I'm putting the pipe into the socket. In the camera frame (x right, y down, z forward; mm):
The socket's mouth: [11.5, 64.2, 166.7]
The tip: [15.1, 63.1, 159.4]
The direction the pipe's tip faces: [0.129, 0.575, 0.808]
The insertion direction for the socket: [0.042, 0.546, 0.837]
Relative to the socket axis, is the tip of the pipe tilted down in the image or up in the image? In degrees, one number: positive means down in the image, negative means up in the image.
2

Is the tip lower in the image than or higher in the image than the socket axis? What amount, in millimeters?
lower, 3 mm

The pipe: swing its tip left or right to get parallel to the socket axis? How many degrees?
left, 5°

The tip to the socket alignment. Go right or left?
left
